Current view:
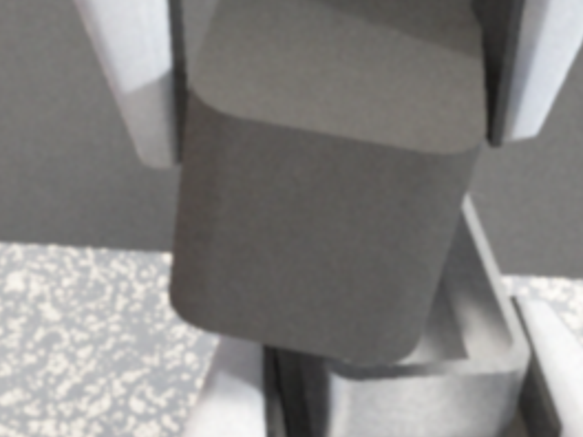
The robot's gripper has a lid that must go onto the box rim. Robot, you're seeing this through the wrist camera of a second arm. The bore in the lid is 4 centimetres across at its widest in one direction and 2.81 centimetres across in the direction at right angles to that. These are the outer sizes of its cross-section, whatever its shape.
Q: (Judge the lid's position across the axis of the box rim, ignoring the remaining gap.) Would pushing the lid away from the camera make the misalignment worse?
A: No
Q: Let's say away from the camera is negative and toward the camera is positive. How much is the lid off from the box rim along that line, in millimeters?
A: +2.4 mm
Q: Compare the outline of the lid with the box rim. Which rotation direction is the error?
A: Clockwise
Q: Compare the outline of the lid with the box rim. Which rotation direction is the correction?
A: Counterclockwise
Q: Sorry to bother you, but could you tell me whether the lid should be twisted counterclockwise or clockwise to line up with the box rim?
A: Counterclockwise
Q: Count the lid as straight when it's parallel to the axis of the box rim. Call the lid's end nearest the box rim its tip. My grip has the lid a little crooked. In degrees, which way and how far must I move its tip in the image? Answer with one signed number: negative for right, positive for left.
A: -6°
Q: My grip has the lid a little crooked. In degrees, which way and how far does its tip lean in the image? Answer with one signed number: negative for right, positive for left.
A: 6°
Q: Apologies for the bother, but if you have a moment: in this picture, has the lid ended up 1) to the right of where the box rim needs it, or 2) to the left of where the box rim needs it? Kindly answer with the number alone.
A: 2
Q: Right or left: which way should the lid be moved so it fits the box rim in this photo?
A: right
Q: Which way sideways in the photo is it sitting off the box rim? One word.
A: left
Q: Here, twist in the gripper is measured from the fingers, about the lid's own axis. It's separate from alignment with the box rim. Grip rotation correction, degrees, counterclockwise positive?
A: +14°
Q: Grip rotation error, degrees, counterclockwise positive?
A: -14°
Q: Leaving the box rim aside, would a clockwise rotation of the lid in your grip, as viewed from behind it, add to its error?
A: Yes
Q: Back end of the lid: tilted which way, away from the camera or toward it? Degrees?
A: Away from the camera, 2°
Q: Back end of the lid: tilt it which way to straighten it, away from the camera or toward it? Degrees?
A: Toward the camera, 2°
